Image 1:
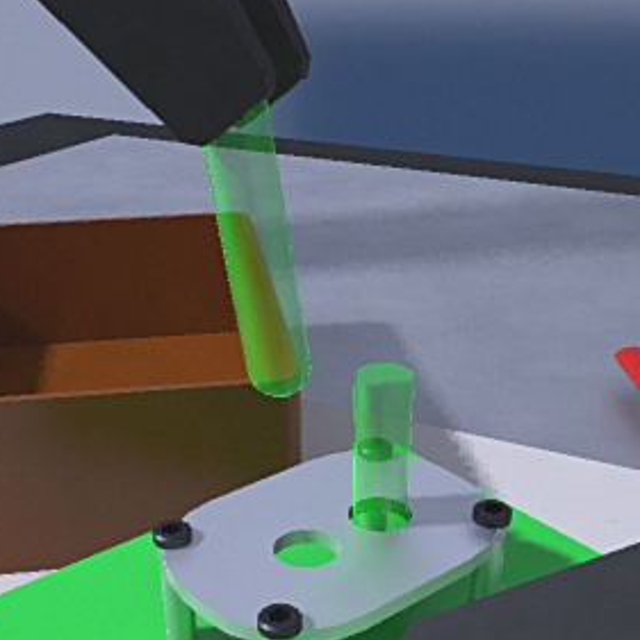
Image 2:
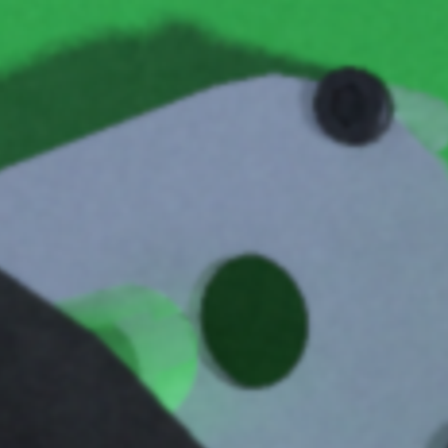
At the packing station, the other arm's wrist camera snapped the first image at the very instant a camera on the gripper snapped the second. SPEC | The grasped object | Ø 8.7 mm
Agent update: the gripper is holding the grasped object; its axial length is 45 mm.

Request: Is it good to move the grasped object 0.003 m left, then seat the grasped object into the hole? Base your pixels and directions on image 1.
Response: No. That move goes the wrong way. Tilt the grasped object's back end 8.2° right, pivoting on its tip. Move the grasped object 0.003 m right. Then push it straight in.
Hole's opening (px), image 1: [306, 548]
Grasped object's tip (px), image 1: [284, 393]
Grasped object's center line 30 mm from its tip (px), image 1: [244, 177]
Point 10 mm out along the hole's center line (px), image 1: [305, 492]
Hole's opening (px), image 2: [247, 320]
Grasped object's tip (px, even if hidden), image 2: [149, 347]
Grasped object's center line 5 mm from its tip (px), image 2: [129, 355]
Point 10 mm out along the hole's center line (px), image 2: [201, 322]
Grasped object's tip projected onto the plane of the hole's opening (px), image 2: [278, 339]
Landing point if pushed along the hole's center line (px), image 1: [287, 546]
